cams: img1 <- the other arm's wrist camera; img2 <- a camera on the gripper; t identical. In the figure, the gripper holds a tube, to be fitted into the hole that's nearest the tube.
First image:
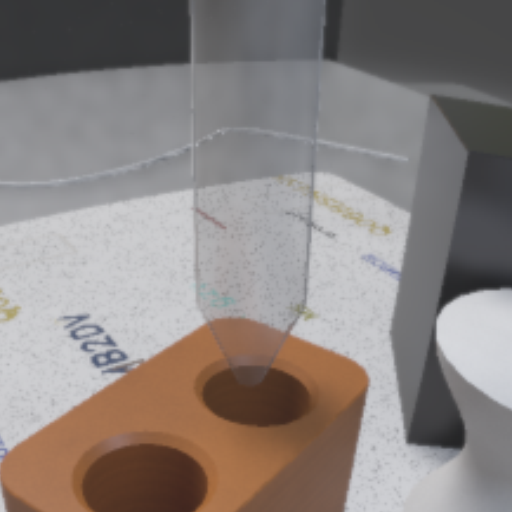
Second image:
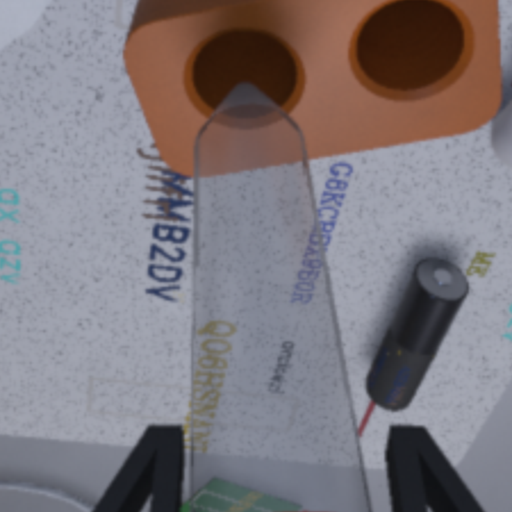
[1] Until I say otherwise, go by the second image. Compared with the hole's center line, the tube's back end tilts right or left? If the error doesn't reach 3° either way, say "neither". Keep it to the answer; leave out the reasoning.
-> right
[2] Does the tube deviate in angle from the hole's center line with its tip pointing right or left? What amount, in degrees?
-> left, 4°
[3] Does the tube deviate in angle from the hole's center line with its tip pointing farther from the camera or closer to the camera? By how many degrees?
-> farther, 1°
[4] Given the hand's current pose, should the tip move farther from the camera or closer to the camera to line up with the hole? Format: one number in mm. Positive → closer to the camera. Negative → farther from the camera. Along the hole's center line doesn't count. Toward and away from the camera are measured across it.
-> 2.4
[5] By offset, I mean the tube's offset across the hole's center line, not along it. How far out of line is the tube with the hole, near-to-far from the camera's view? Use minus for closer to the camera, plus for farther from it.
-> +2.4 mm
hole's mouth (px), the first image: x=256, y=388
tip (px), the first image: x=249, y=378
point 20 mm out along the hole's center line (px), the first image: x=263, y=308
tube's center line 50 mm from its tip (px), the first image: x=254, y=162
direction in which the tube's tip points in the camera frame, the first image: [-0.02, 0.76, 0.65]
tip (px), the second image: x=244, y=93
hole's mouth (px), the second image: x=244, y=80
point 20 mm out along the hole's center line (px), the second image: x=242, y=135
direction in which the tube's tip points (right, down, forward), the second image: [-0.08, -0.58, 0.81]
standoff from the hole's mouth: 1.4 mm
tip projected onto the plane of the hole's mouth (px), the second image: x=245, y=89
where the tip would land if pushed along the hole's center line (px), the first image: x=249, y=383
